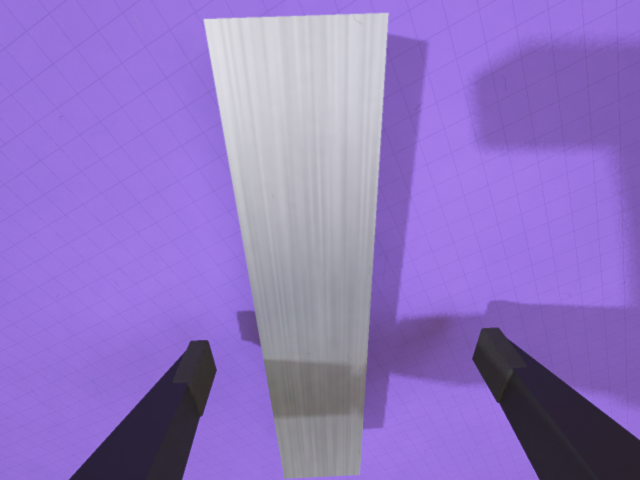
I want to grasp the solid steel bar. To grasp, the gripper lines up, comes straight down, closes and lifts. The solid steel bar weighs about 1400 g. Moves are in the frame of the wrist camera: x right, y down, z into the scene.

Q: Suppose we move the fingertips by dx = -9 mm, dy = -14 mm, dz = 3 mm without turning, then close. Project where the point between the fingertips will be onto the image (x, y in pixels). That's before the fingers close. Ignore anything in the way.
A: (321, 310)

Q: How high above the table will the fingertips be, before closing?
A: 9 mm

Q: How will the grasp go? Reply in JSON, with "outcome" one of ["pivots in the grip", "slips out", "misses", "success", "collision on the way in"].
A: {"outcome": "success"}
